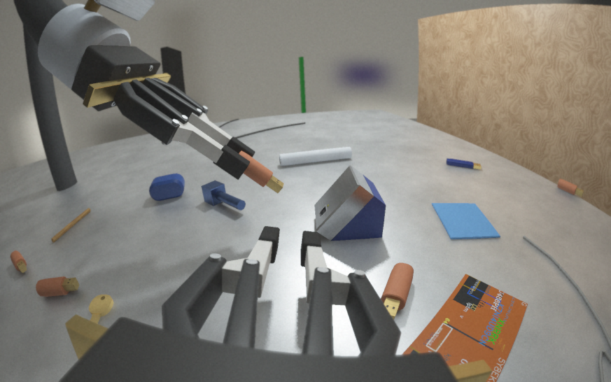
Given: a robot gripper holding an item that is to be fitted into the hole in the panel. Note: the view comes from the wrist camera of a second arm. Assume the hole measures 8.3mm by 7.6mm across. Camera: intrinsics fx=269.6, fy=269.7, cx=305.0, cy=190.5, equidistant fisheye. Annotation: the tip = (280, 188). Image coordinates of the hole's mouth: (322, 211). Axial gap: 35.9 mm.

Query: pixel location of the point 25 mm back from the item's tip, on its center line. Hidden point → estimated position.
(254, 170)

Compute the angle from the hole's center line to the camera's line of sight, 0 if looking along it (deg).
69°

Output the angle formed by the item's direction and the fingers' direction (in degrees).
3°

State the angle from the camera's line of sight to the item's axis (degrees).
81°

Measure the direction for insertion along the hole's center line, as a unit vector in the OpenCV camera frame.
[0.79, 0.55, 0.27]

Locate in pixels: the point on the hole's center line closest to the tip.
(285, 186)

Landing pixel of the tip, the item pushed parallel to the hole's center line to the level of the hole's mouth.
(317, 213)

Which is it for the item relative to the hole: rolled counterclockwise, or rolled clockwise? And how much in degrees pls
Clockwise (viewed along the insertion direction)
Hard to tell from this view: probably between 23° clockwise and 22° counterclockwise. I'd look again from closer, or from another side.

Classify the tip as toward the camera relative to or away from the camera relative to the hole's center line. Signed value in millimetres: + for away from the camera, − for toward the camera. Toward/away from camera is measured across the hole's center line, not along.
8.4

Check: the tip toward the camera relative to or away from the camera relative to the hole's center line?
away

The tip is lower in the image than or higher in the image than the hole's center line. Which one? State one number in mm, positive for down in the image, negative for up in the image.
3.7
